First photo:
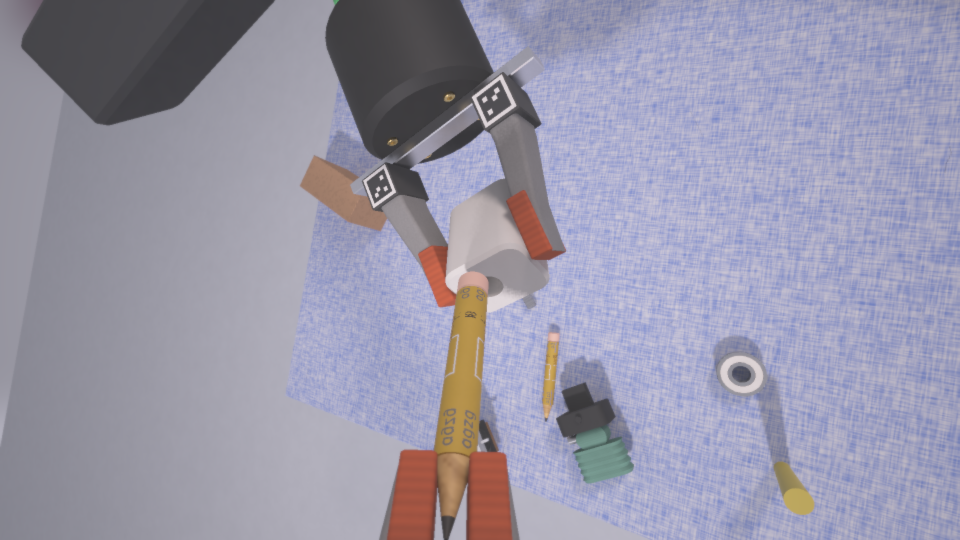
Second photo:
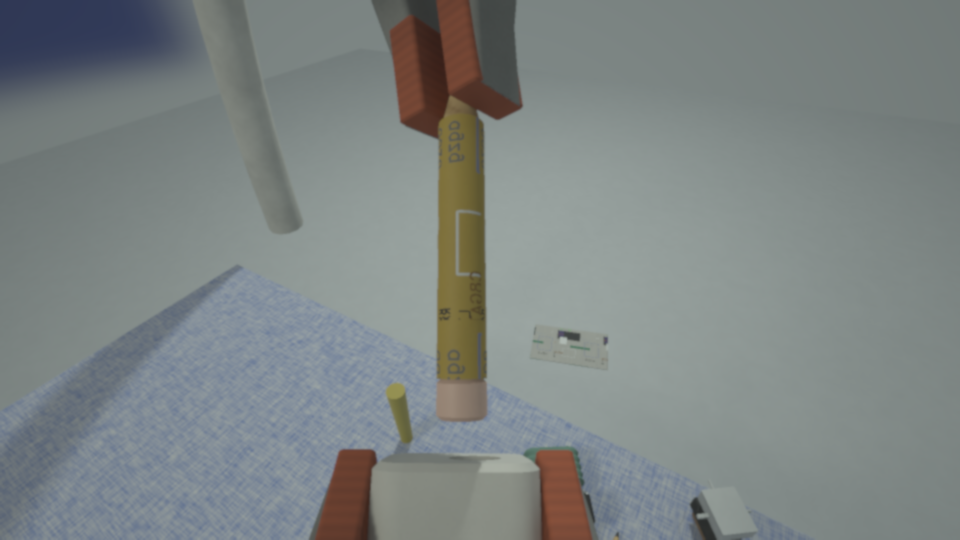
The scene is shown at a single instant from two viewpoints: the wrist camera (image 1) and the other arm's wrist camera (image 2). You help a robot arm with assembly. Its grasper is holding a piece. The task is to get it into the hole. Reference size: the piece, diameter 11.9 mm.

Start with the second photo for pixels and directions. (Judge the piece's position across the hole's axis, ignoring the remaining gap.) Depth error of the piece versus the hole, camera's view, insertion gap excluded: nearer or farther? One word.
nearer

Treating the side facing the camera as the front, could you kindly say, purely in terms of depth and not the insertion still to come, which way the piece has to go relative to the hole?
Toward the back

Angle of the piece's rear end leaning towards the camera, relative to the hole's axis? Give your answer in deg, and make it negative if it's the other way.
7

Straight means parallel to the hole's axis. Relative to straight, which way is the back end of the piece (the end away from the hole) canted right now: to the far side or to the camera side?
Camera side

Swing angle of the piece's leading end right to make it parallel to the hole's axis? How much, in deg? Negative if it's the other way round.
-1

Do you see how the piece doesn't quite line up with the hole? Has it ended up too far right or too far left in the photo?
It's ended up too far left.
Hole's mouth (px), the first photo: [487, 287]
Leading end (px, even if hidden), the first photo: [473, 281]
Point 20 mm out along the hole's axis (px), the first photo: [488, 324]
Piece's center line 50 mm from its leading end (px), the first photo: [462, 388]
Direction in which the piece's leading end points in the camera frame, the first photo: [0.07, -0.65, 0.76]
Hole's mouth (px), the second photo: [474, 457]
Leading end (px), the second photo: [461, 419]
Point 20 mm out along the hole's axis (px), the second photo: [475, 378]
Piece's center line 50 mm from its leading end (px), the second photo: [461, 212]
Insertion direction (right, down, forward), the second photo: [-0.01, 0.95, -0.30]
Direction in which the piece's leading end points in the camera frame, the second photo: [0.01, 0.98, -0.18]
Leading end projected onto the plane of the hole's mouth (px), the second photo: [461, 463]
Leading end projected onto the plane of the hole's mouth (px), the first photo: [473, 264]
